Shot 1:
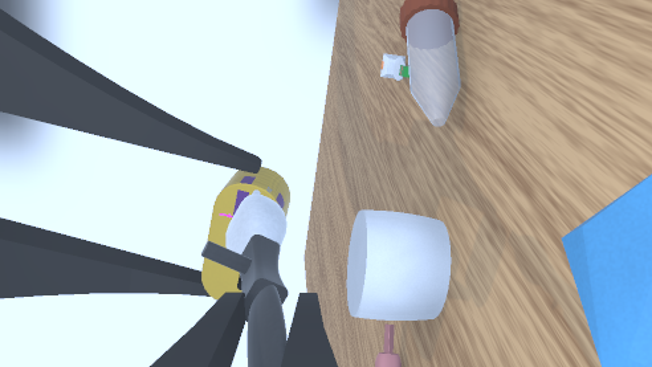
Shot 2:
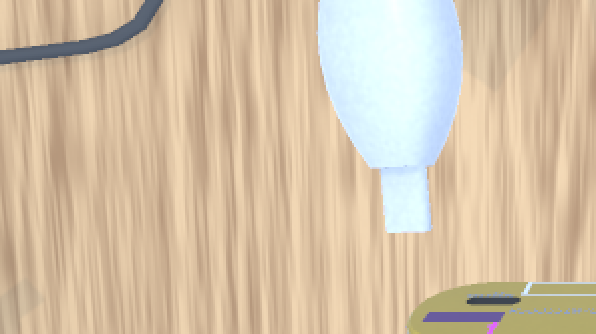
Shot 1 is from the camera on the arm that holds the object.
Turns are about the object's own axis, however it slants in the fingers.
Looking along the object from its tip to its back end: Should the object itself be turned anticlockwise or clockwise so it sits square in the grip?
clockwise
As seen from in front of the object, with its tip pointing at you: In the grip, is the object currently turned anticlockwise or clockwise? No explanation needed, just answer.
anticlockwise
